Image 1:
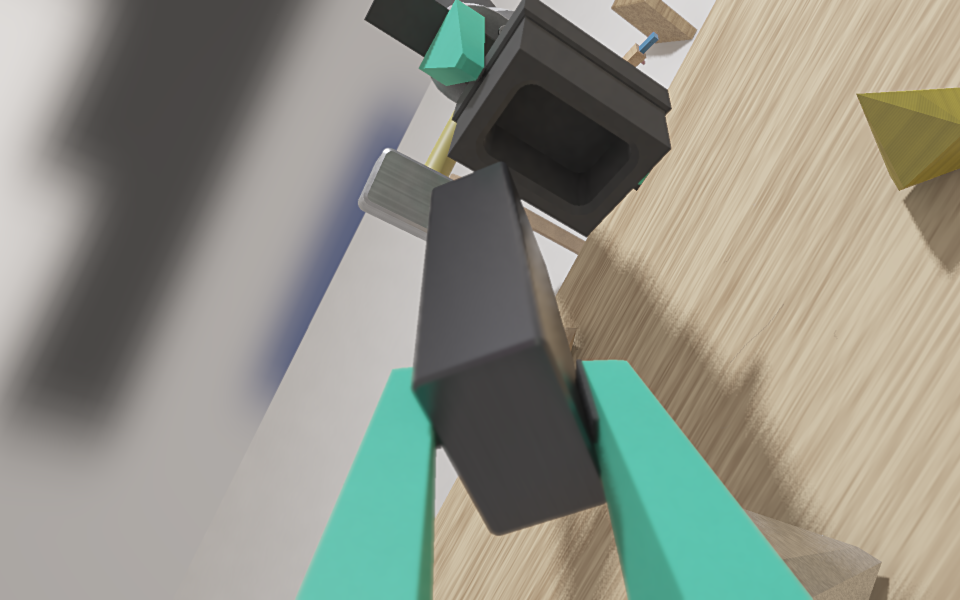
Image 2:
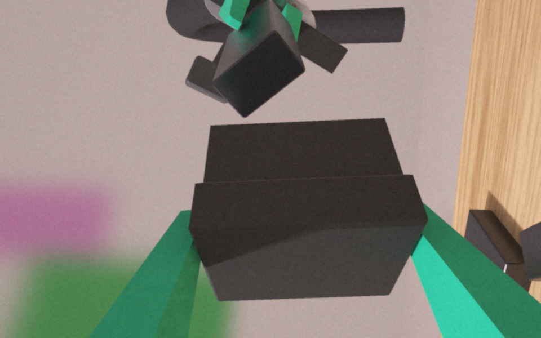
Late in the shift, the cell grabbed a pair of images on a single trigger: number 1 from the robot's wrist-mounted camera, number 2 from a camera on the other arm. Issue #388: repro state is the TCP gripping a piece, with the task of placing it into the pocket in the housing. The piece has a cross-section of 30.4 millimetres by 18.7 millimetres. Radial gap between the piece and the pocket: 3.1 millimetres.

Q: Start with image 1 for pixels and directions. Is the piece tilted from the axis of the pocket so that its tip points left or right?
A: Left

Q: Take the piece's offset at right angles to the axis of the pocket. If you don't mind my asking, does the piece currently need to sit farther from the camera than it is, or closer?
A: closer

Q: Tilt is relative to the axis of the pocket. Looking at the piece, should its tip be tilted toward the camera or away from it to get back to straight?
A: toward

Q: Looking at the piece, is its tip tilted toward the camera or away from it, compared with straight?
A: away

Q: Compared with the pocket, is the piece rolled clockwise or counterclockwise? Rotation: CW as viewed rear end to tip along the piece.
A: Clockwise

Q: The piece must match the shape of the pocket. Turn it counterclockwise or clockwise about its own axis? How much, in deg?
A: 36° counterclockwise

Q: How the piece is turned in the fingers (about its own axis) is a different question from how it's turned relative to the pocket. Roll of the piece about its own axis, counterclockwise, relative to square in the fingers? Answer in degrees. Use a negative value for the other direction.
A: +21
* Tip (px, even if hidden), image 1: (490, 231)
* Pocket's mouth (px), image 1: (556, 152)
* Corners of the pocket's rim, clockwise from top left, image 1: (526, 80), (638, 153), (582, 214), (476, 151)
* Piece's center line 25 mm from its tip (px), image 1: (496, 277)
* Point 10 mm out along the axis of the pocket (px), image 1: (555, 172)
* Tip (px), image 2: (258, 77)
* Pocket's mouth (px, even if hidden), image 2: (296, 165)
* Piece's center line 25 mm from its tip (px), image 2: (258, 58)
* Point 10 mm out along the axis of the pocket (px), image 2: (294, 142)
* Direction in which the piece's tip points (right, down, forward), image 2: [0.02, 0.53, -0.85]
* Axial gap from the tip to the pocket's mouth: 35.5 mm
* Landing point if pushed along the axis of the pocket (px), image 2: (258, 147)
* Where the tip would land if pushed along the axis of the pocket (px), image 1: (504, 153)
